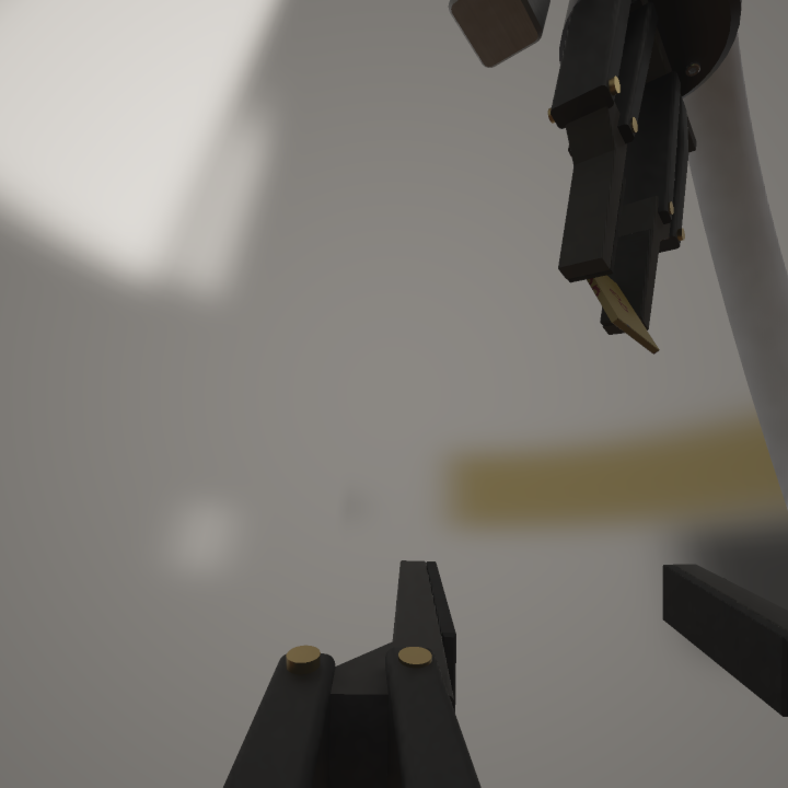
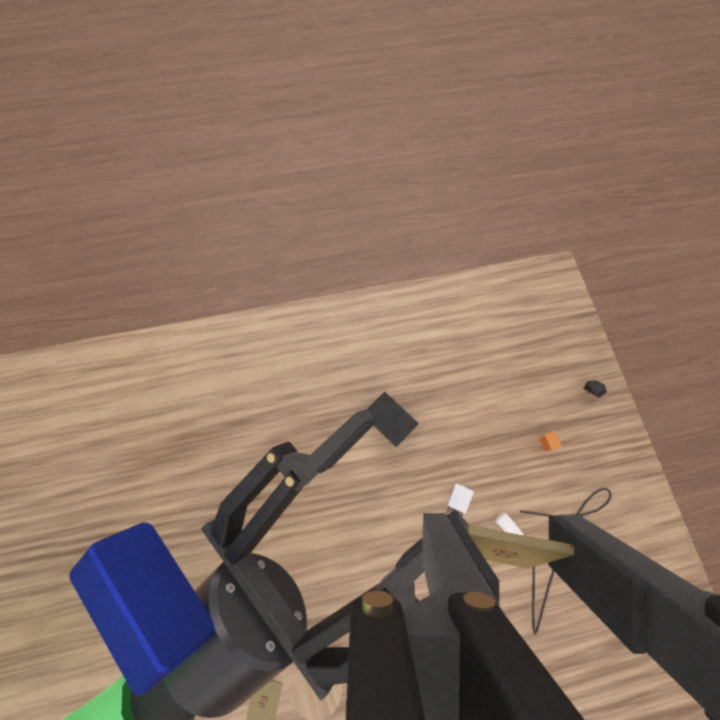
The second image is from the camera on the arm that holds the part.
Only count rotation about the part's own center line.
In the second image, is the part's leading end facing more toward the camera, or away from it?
Away
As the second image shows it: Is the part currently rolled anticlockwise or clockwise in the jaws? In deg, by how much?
Clockwise, 10°
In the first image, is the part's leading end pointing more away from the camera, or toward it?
Toward
